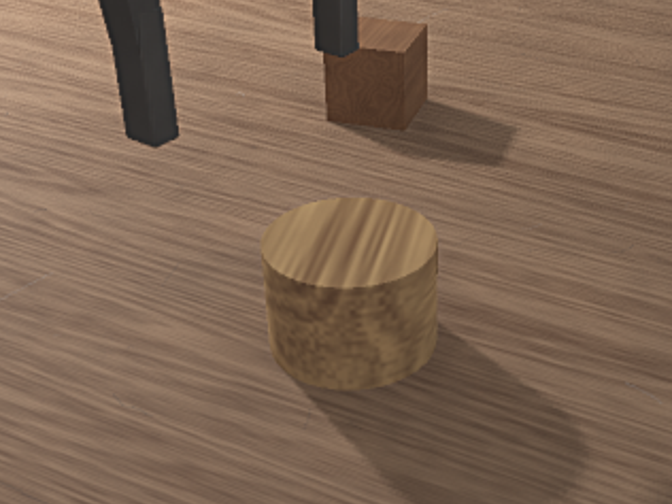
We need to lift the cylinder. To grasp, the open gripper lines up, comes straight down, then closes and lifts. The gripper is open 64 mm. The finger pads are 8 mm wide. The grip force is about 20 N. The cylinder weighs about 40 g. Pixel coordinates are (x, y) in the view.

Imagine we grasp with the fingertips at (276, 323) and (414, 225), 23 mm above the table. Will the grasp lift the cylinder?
Yes.
